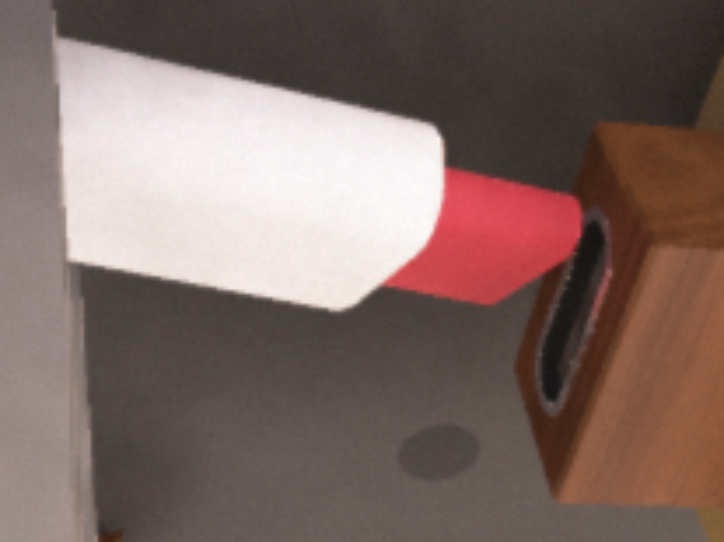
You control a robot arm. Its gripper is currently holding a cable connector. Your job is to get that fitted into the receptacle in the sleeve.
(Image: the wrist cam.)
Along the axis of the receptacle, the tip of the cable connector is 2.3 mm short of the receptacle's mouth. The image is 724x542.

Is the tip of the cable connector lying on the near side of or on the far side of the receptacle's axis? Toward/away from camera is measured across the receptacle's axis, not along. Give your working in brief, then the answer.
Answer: Tip at (530, 253), receptacle at (571, 314)
Gap along the axis ≈ 2.3 mm
Pushed straight in, it lands at (560, 255)
Its miss has a component of 13.3 px to the far side
Scale that way ≈ 5.05 px/mm
Offset = 13.3 / 5.05 = 2.6 mm
=> far side
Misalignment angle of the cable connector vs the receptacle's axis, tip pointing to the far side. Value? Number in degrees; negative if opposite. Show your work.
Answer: If it were straight, the cable connector would be seen about 71° from end-on
It's seen about 64° from end-on
Its rear end leans 71 - 64 = 7° to the near side, so its tip points to the far side
=> 7
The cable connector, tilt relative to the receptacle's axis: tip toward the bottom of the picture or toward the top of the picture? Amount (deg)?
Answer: 7° down
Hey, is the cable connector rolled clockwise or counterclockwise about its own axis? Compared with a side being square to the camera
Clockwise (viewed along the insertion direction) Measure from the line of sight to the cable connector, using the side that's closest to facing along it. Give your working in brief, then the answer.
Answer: Across its tip, its midline runs from (530, 283) to (530, 224)
Square to the camera, that would run from (524, 284) to (536, 222)
So it's rolled about 24° counterclockwise
=> counterclockwise
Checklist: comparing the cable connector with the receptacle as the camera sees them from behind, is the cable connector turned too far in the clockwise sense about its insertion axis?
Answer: Yes
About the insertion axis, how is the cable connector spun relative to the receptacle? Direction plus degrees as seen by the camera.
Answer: CW 30°
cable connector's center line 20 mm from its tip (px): (271, 199)
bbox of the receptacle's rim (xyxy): [540, 222, 607, 402]
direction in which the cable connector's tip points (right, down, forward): [0.94, 0.21, 0.25]
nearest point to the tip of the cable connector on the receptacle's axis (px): (540, 312)
